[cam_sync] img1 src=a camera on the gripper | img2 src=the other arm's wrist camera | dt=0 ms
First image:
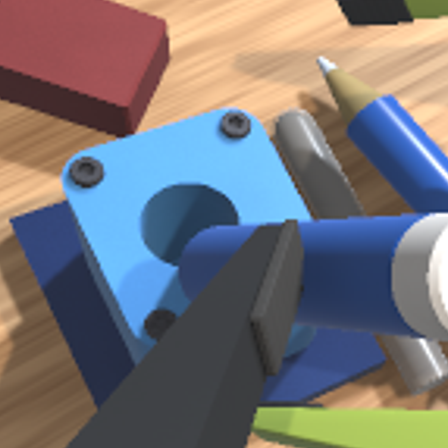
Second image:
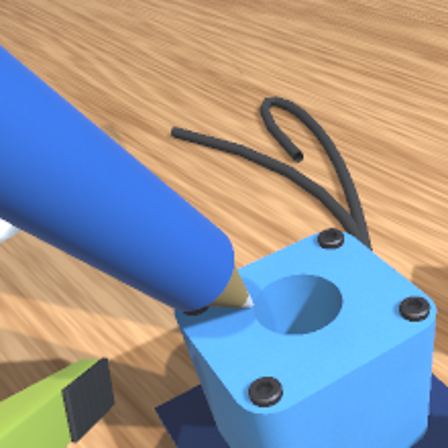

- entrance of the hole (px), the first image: (190, 224)
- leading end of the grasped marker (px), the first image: (181, 270)
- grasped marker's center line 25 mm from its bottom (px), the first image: (230, 271)
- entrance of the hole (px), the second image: (298, 303)
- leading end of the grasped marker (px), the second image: (249, 304)
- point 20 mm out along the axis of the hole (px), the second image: (286, 228)
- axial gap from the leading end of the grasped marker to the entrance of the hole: 0.6 mm
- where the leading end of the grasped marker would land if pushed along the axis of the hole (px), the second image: (250, 306)
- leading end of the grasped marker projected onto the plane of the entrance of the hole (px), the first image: (181, 271)
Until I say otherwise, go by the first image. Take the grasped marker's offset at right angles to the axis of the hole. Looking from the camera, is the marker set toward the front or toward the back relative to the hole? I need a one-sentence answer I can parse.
It is set toward the front.
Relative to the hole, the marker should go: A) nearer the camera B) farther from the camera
B
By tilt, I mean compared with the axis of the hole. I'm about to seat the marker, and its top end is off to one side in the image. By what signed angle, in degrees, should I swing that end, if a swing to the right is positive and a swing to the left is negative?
-20°
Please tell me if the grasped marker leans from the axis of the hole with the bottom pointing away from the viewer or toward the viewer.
away
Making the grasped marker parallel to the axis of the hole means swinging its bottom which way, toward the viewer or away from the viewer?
toward
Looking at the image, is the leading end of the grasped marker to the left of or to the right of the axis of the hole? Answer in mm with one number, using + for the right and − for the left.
-2.6
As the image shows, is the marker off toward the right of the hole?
No
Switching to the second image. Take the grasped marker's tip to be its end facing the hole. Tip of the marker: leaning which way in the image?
Right
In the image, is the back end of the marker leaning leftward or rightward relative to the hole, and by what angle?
Leftward, 21°
